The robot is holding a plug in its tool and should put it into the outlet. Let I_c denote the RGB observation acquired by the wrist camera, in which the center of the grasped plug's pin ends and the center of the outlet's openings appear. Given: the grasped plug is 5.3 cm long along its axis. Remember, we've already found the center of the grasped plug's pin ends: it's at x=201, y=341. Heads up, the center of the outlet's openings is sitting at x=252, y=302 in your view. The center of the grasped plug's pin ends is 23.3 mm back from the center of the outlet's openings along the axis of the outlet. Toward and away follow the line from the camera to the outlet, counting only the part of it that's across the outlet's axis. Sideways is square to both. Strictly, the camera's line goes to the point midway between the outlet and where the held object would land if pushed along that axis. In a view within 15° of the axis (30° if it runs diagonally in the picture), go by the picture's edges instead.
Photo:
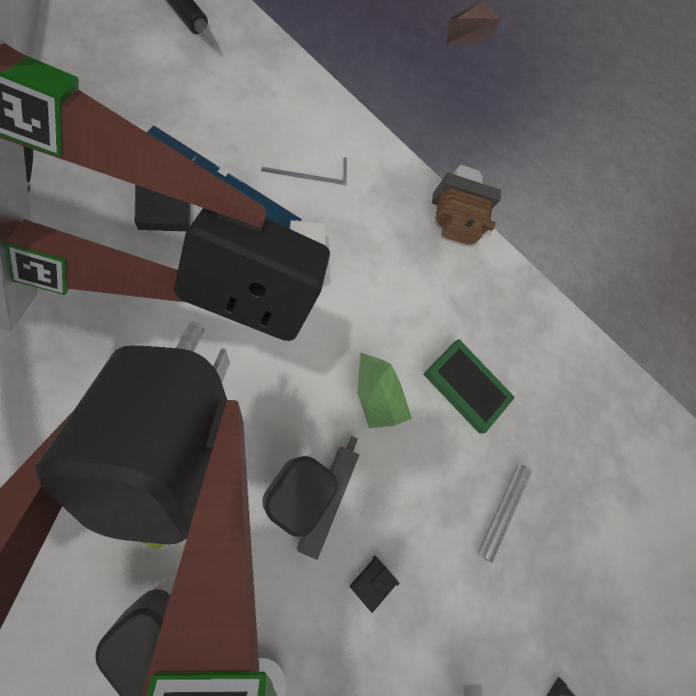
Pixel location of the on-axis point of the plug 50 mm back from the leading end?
x=123, y=500
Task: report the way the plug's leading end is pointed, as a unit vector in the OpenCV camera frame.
[0.10, -0.70, 0.70]
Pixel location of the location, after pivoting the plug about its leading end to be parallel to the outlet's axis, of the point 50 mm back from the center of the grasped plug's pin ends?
x=123, y=501
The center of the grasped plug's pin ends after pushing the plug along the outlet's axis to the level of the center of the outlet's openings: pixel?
x=225, y=293
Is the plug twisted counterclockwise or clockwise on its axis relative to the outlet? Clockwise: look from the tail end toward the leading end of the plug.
Counterclockwise
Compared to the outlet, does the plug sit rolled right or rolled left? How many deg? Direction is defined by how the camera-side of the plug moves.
Left, 26 degrees
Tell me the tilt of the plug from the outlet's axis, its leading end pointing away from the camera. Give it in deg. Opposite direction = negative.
1
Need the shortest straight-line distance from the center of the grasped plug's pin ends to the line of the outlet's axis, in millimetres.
9.3 mm
